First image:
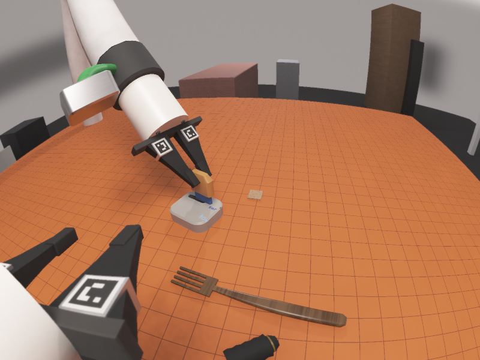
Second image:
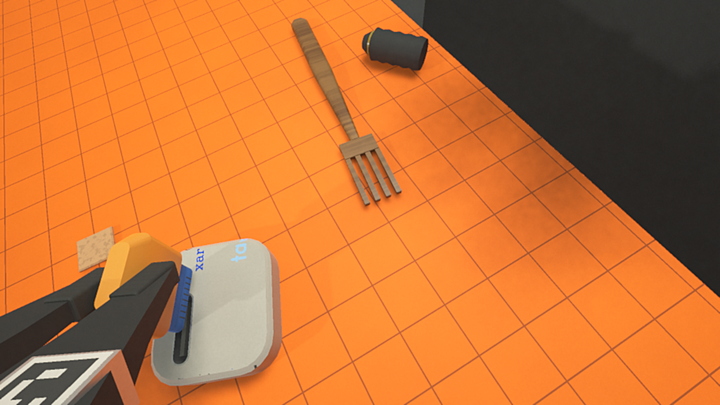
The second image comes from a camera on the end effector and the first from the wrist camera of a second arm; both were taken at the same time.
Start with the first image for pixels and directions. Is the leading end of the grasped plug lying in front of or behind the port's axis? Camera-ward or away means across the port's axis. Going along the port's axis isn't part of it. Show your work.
The first image: leading end at (203, 200), port at (196, 198)
The second image: leading end at (182, 299), port at (183, 327)
Let g be the gap along the axis, d the offset away from the first image's camera, and s the offset to the right in the first image
s ≈ 7.5 mm
In the first image it looks -3.1 mm out along the axis: 0.8 g + 0.6 d - 0.01 s = -3.1
In the second image it looks -9.7 mm across the axis (down is positive): 0.91 d - 0.41 s = -9.7
Solving: g = 1.7 mm, d = -7.3 mm
Final answer: In front
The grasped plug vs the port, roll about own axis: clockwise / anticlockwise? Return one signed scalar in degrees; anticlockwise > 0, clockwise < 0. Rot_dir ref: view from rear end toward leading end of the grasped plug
-5
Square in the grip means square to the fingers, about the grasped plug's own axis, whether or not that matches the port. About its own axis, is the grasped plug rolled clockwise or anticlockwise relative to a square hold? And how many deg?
0°
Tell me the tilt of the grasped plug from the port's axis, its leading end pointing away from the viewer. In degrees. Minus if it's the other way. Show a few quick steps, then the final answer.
Leading end at (203, 200)
30 mm back along its center line: (200, 177)
If it were straight, that would be at (200, 177)
The difference has a component of 0.1 px away from the viewer
At about 0.5 px/mm, that's 0.1 / 0.5 = 0.2 mm
Its rear end leans asin(0.2 / 30) = 0° that way
Final answer: 0
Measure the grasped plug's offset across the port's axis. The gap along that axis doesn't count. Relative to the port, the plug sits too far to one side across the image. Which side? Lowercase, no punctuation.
right
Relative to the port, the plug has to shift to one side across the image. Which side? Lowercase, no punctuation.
left
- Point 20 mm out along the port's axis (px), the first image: (194, 184)
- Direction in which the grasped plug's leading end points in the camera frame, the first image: [0.05, 0.82, 0.58]
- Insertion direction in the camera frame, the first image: [0.05, 0.81, 0.58]
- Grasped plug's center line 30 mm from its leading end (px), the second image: (128, 279)
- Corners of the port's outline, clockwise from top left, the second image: (179, 296), (192, 293), (187, 362), (172, 365)
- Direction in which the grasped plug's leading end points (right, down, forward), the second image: [0.09, 0.46, 0.89]
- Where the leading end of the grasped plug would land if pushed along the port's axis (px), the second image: (184, 299)
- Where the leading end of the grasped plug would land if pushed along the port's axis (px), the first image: (204, 201)
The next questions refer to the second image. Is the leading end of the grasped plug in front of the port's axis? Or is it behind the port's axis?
Behind
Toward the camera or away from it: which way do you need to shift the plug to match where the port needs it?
Toward
